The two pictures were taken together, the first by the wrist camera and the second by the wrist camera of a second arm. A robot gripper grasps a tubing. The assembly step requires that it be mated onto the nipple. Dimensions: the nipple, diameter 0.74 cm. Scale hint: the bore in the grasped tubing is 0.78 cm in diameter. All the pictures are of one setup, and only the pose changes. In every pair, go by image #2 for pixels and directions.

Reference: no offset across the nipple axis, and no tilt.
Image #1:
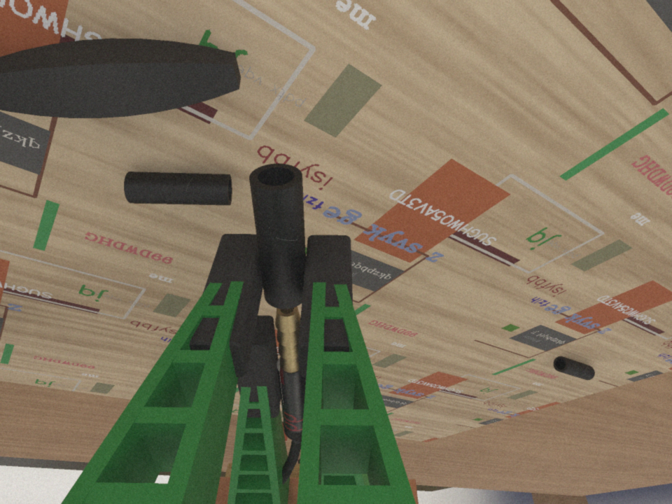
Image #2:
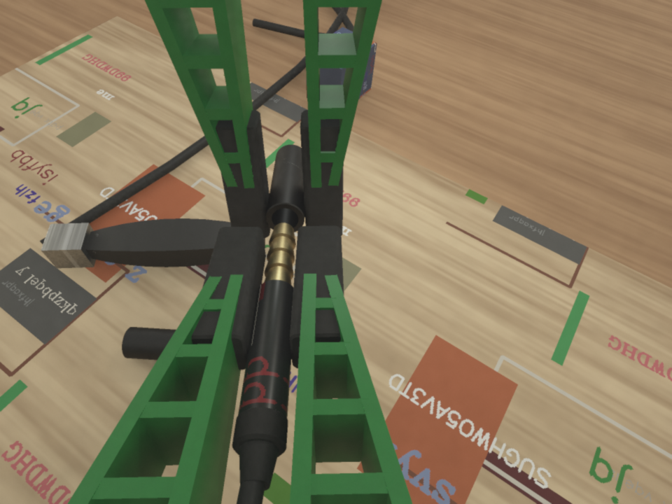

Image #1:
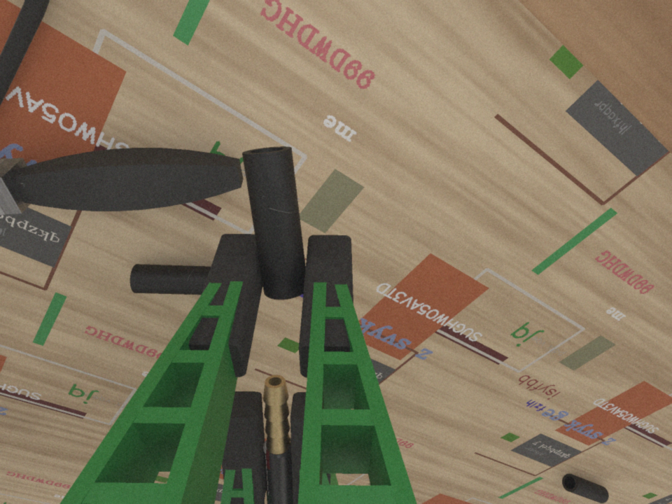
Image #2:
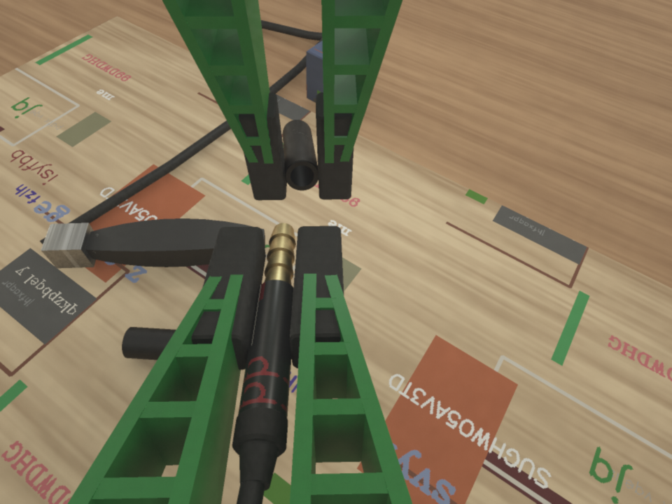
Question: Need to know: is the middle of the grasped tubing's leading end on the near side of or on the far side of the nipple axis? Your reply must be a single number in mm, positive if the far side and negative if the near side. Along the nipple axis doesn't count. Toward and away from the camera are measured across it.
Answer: -0.8
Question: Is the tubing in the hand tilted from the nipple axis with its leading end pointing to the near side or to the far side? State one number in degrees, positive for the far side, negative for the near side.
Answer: -3.8
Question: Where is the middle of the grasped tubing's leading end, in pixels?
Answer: (302, 176)

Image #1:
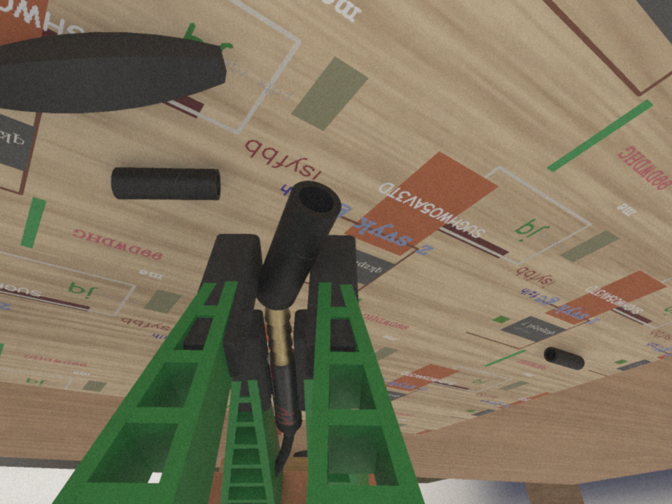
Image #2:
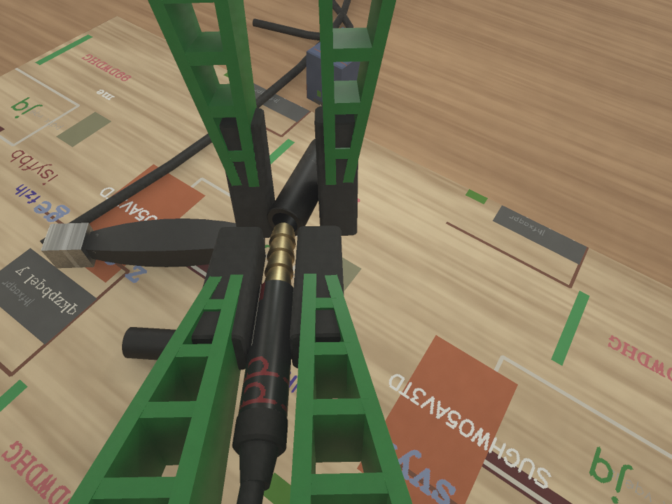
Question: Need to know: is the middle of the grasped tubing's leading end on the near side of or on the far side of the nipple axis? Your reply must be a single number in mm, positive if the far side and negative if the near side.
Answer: 0.0
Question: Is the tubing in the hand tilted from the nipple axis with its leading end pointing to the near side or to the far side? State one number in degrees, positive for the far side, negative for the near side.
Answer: 11.7
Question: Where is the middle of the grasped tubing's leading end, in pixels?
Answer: (284, 223)
